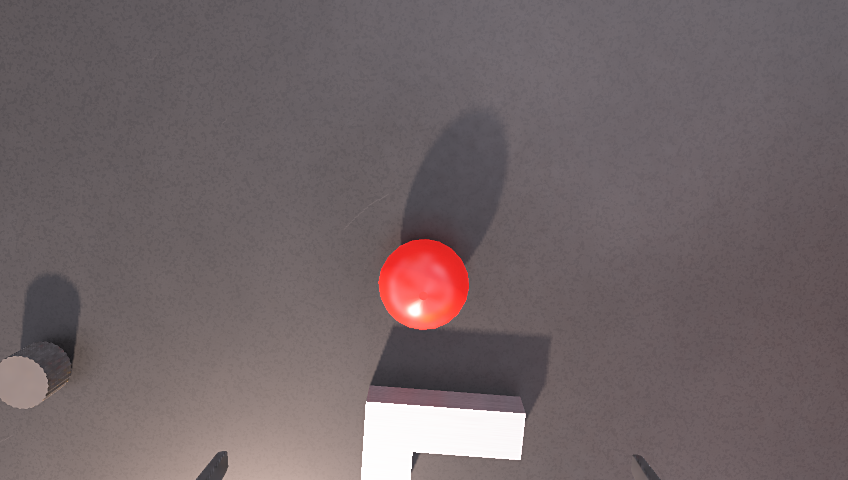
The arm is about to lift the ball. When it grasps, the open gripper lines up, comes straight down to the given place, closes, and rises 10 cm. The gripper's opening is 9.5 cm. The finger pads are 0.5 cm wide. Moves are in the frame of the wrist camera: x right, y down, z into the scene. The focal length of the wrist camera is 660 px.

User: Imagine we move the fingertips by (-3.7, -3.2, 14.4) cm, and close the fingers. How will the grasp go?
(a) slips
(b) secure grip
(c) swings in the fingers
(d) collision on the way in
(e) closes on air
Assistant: d

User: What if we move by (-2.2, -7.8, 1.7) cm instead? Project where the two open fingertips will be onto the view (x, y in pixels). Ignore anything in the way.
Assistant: (162, 141) and (525, 143)

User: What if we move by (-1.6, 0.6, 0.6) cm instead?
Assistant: (171, 476) and (560, 479)

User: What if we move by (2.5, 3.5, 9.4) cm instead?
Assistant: (368, 470) and (619, 472)

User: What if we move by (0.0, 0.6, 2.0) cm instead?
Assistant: (250, 457) and (607, 460)

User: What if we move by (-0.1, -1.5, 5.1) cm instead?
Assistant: (271, 356) and (575, 359)

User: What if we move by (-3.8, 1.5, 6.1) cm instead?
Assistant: (168, 444) and (458, 446)
